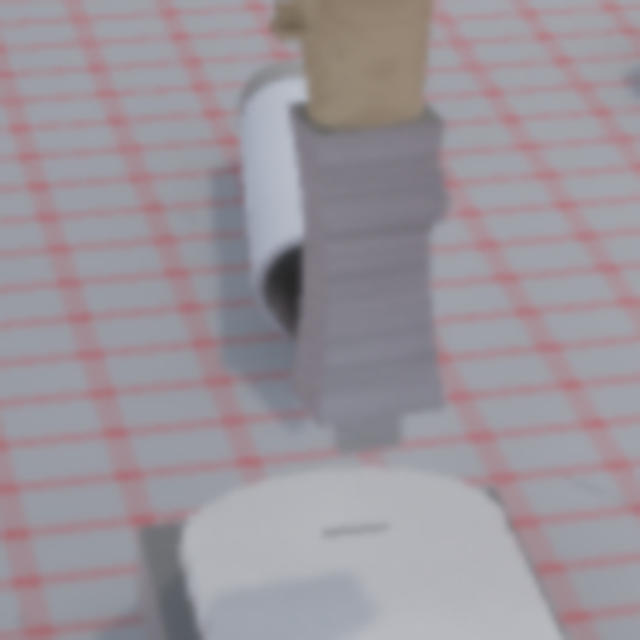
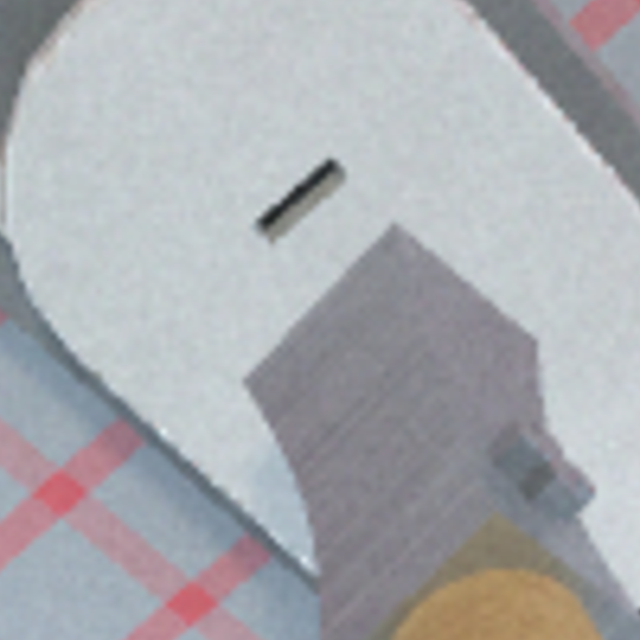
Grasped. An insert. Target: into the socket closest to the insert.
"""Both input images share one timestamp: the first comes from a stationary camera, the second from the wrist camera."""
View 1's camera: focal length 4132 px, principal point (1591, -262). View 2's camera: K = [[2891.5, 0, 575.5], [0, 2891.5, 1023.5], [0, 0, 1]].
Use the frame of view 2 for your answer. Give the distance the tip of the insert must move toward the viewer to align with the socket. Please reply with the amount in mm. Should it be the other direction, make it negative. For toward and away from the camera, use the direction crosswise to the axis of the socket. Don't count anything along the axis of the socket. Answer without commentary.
+3

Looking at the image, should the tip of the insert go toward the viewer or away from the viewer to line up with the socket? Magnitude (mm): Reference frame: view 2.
toward, 3 mm

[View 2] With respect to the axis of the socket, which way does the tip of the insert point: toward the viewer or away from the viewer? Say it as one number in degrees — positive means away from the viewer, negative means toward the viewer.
+1

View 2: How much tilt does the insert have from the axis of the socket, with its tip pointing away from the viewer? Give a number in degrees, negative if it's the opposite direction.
+1

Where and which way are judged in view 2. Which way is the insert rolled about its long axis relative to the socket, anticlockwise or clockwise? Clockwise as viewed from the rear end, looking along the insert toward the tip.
anticlockwise

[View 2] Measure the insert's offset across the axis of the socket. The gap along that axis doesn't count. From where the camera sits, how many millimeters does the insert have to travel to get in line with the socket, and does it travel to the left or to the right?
2 mm, to the left

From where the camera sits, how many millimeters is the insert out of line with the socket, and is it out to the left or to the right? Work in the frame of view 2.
2 mm, to the right
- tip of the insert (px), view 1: (368, 448)
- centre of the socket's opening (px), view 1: (355, 529)
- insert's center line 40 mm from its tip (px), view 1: (365, 63)
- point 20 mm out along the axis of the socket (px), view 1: (354, 343)
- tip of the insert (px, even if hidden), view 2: (376, 316)
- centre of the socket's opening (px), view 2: (300, 202)
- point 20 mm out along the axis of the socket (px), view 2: (352, 369)
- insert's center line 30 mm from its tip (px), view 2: (469, 603)
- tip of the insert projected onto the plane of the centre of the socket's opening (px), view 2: (349, 235)
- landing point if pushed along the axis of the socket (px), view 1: (368, 543)

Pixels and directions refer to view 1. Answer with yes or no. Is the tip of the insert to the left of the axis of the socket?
no

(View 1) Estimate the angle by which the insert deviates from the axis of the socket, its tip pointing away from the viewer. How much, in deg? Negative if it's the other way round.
-1
